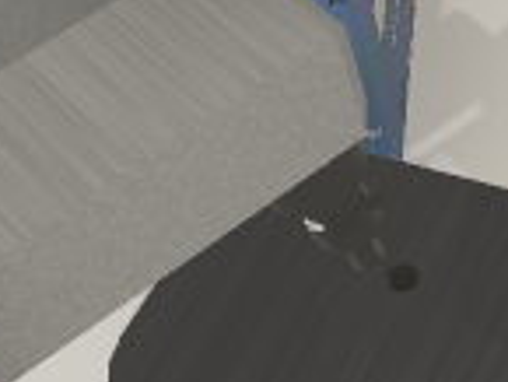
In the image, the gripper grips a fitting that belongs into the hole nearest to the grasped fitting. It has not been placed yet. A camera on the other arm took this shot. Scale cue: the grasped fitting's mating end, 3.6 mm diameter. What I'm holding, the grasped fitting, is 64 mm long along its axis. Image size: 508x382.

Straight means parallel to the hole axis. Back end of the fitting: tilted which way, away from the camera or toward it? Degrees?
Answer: Toward the camera, 6.9°
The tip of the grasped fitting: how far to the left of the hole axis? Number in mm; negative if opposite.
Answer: 3
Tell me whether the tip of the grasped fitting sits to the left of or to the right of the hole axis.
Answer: left
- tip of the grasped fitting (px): (372, 264)
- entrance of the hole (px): (402, 278)
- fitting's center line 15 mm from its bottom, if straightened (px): (343, 171)
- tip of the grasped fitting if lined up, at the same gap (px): (397, 258)
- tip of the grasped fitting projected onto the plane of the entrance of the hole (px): (378, 284)
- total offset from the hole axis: 3 mm
